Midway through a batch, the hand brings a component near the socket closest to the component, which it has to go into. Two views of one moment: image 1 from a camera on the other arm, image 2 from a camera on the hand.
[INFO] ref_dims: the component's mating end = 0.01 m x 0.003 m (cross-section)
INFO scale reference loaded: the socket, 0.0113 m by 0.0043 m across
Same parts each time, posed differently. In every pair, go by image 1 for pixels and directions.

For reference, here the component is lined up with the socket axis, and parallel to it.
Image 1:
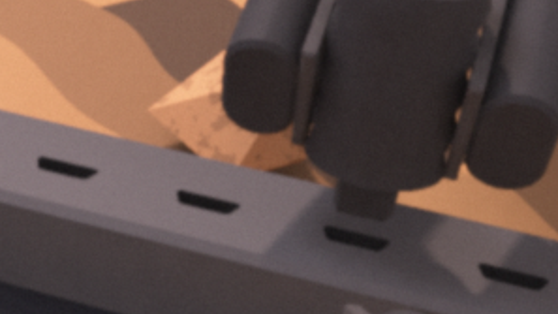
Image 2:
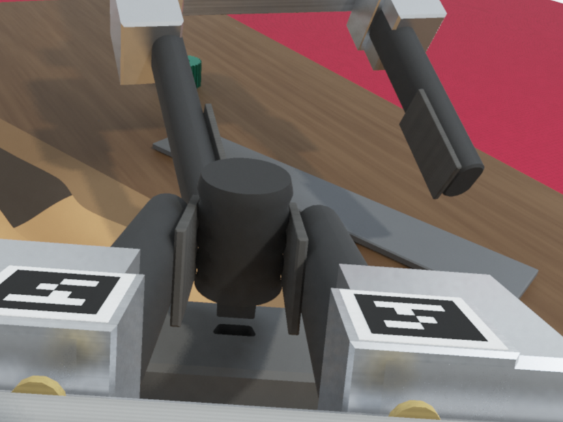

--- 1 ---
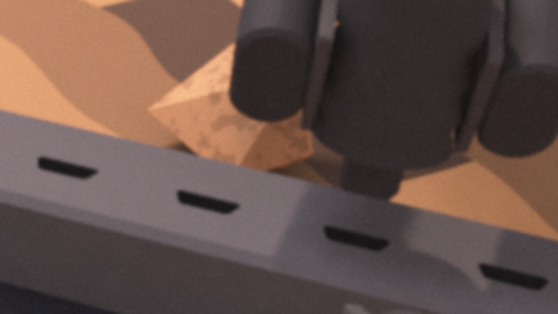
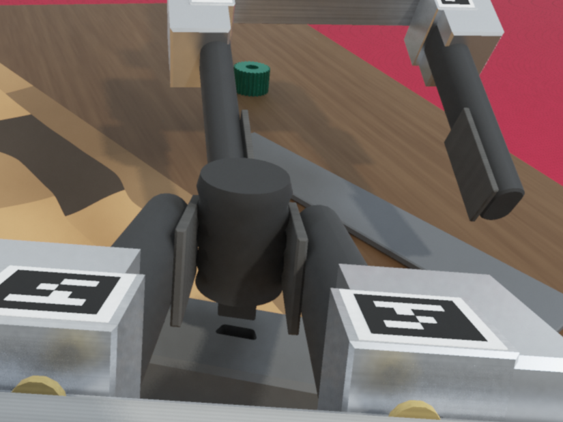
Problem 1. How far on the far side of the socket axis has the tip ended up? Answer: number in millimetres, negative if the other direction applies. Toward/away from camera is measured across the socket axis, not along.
2.4
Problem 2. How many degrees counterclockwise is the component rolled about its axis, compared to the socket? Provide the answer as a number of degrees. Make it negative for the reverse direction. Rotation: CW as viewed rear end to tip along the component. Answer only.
2
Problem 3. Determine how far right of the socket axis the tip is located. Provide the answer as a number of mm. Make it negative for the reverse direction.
0.1
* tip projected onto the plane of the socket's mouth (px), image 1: (357, 231)
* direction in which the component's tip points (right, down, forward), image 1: [-0.07, 0.77, 0.63]
